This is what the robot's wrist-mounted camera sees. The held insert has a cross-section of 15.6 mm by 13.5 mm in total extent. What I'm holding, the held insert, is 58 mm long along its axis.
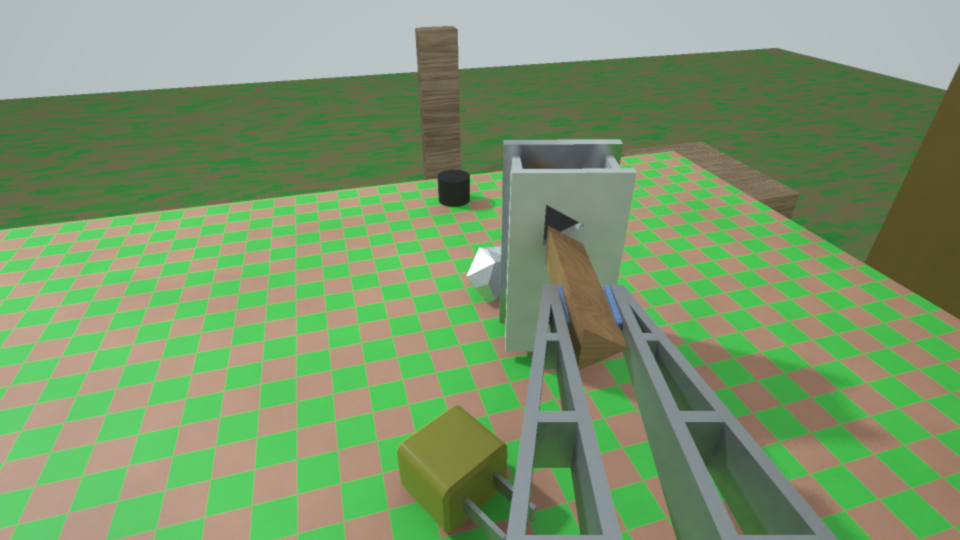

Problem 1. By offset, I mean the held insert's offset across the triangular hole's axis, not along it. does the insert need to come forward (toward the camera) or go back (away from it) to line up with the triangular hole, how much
forward, 5.8 mm
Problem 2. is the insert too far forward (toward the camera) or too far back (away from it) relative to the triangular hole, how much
too far back, 5.8 mm
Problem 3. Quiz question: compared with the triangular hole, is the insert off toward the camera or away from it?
Away from it
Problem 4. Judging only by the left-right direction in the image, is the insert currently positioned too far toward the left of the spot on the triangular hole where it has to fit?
Yes
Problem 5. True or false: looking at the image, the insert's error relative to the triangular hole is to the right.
False
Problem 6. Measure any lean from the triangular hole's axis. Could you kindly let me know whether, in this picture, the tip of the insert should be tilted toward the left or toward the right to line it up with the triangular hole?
The tip should be tilted toward the right.
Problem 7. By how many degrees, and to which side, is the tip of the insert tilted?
2° to the left
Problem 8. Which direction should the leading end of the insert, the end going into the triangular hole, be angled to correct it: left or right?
right
